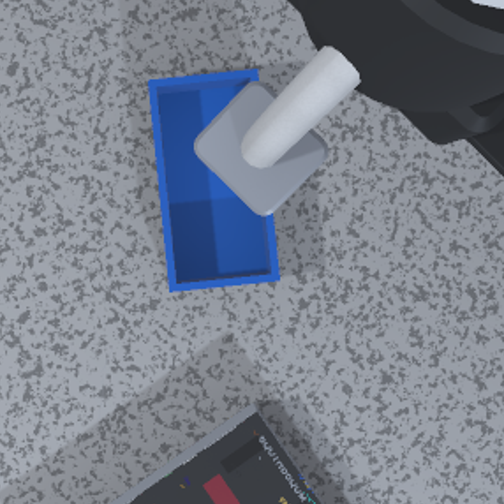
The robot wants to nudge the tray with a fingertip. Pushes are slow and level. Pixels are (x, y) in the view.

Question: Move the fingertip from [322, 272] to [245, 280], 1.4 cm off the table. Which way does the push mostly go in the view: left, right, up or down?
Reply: left

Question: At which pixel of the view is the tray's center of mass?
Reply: [212, 181]

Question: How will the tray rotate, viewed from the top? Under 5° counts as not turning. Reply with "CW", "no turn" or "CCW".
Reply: CW
